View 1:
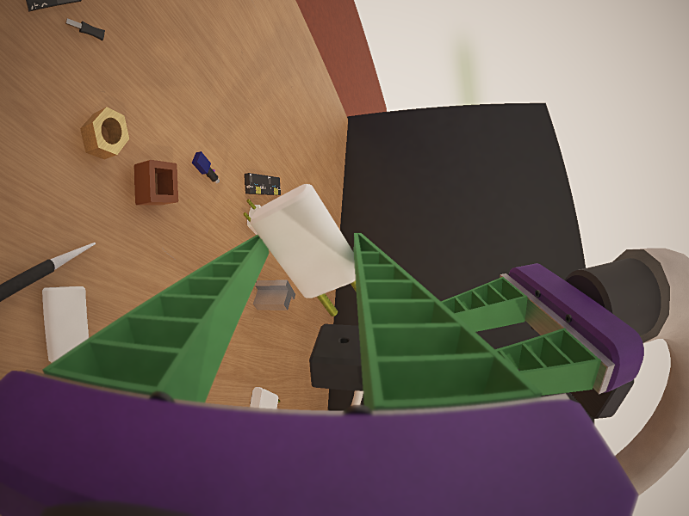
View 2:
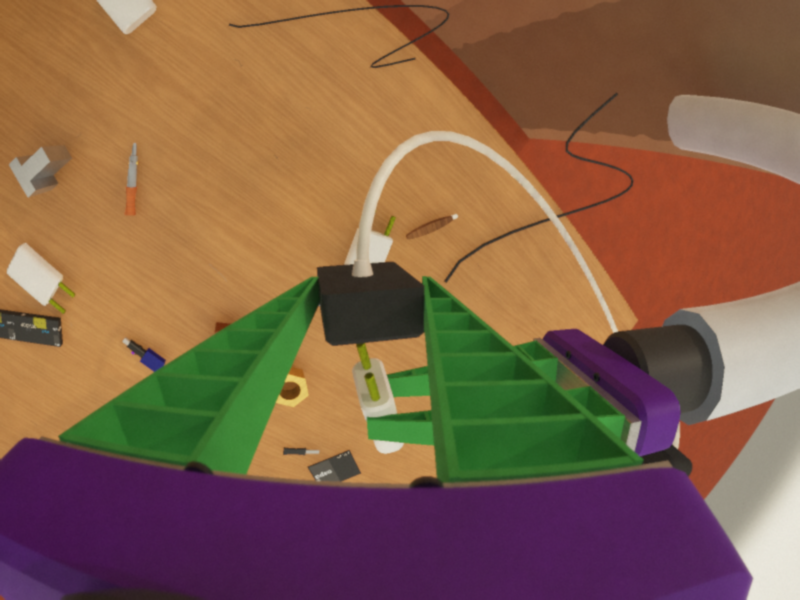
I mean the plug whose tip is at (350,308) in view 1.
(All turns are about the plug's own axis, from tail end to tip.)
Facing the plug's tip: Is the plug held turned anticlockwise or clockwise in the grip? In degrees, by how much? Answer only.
Anticlockwise, 5.1°
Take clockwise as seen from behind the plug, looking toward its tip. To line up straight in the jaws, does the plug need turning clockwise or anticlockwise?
Anticlockwise
